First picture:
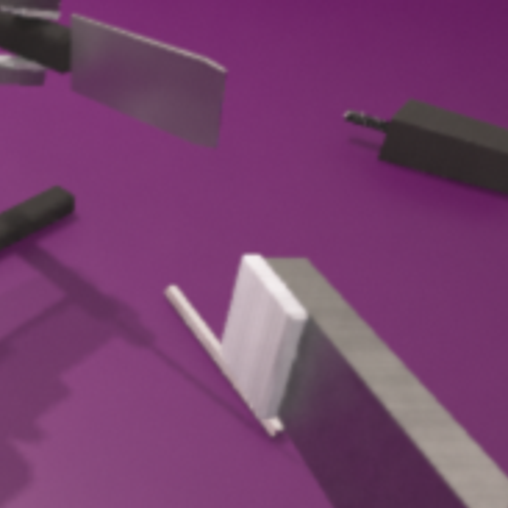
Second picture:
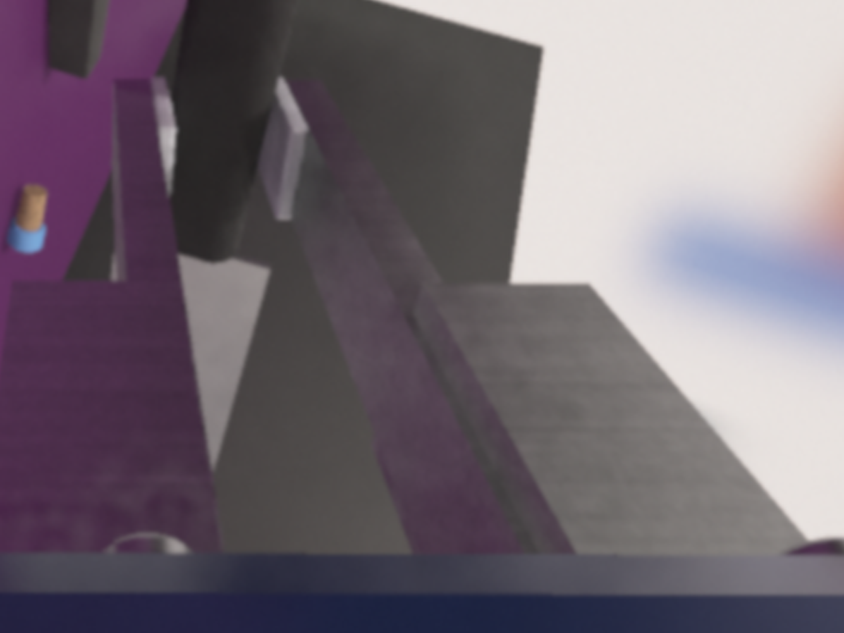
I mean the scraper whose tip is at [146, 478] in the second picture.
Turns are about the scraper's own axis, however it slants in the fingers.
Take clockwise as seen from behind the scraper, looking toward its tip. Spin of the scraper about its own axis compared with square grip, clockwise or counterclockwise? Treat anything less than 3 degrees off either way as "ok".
Clockwise
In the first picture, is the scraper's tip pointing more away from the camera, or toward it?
Toward
